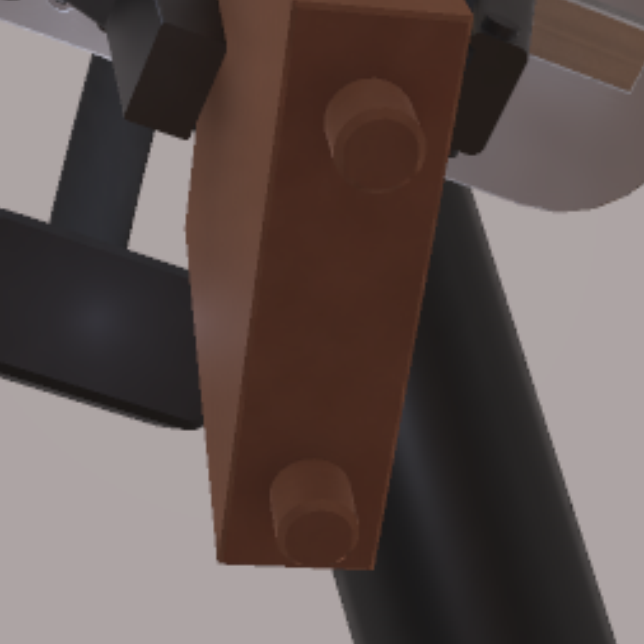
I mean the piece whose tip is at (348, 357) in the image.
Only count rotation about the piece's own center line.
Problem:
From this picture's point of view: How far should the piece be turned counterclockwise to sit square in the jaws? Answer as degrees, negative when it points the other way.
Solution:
-15.8
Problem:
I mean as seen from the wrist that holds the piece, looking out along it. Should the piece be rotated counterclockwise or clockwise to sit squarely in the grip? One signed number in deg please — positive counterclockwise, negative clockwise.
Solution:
15.8
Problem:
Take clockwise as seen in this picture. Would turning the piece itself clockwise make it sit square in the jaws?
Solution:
yes
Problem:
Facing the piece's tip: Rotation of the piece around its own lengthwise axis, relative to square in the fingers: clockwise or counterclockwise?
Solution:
counterclockwise
